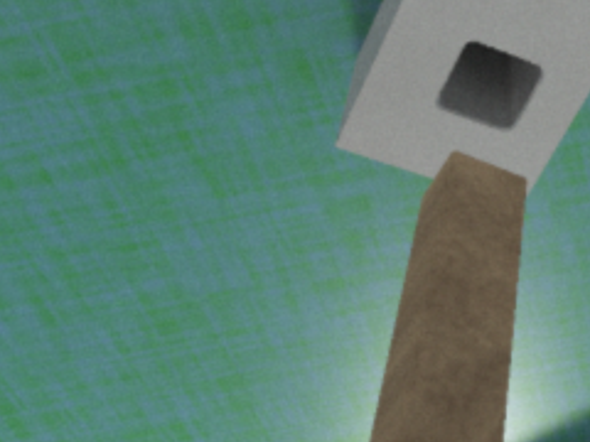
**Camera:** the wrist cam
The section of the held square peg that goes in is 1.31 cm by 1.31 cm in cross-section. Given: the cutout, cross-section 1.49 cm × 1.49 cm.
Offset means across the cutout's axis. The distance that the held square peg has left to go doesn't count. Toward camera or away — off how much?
6 mm away from the camera.
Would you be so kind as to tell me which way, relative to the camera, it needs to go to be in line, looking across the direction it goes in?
Toward the camera
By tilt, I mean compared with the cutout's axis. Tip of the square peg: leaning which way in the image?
Right
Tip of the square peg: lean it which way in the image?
Left
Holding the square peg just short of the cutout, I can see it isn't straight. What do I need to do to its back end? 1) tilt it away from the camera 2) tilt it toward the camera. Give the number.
2
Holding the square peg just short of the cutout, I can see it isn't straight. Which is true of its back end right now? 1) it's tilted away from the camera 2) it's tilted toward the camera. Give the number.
1
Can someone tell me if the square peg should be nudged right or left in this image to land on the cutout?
It should be nudged right.
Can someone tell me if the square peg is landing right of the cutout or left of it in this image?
It's landing left of it.
